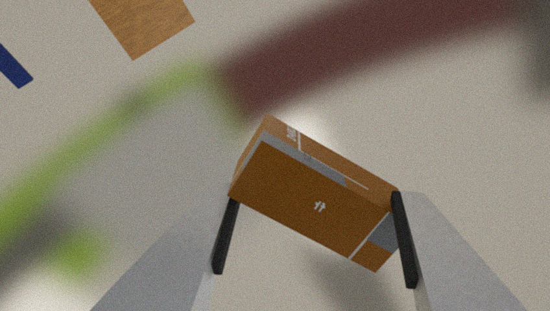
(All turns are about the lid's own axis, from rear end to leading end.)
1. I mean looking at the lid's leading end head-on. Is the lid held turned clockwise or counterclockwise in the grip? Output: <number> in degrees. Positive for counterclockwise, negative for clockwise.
+31

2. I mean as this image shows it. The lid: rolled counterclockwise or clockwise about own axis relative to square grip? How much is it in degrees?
31° clockwise

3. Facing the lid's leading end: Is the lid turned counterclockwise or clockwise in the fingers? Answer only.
Counterclockwise

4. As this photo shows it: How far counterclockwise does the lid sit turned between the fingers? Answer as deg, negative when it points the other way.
-31
